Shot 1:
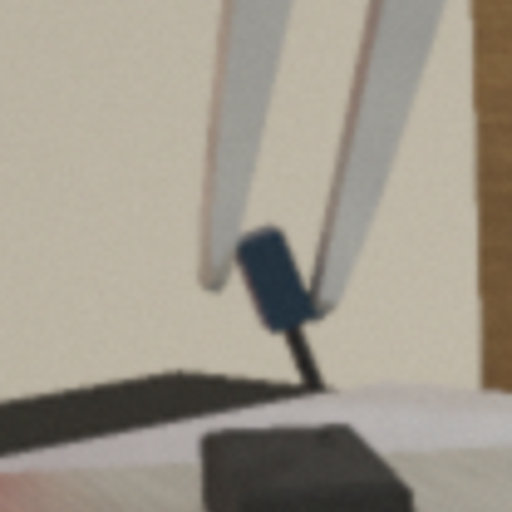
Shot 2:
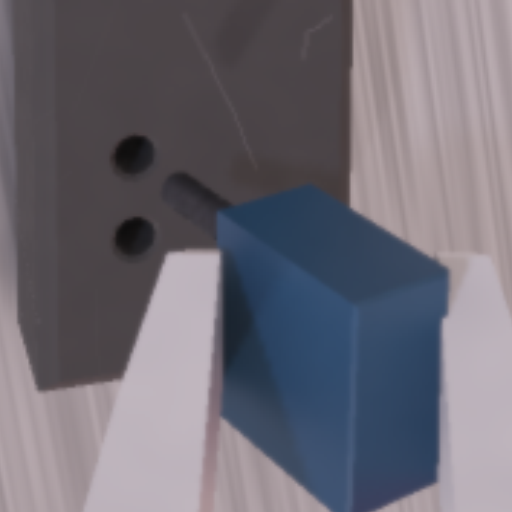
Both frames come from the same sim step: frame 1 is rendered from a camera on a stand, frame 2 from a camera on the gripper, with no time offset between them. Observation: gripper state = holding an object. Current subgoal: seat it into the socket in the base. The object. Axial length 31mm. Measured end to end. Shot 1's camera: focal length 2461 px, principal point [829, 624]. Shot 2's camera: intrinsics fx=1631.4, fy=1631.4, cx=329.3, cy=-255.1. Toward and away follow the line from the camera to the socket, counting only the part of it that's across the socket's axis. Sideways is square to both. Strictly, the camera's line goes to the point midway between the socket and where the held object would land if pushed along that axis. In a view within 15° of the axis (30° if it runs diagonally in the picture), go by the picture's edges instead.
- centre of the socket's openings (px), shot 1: [323, 439]
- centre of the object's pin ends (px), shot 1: [314, 386]
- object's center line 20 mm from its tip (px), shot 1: [275, 288]
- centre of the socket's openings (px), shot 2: [135, 197]
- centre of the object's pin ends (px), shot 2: [175, 232]
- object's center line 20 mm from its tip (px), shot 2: [311, 331]
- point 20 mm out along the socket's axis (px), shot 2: [185, 295]
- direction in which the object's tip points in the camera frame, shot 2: [-0.60, -0.15, 0.79]
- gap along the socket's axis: 11 mm
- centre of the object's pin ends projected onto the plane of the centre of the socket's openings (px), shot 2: [150, 185]
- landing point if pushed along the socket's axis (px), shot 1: [317, 441]
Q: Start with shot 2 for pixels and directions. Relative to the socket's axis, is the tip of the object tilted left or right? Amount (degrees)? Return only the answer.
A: 16.0° left
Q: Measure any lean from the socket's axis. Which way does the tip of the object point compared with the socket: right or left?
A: Left
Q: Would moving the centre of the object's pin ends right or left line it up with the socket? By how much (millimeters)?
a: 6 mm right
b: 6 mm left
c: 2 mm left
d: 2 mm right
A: c
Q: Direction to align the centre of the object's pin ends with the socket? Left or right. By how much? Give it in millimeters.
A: 2 mm left
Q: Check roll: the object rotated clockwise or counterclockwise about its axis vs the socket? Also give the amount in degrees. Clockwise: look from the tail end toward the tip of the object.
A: 0.0°
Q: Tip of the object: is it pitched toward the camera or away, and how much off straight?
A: Toward, 9.9°
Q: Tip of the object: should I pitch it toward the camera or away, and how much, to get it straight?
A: Away, 9.9°
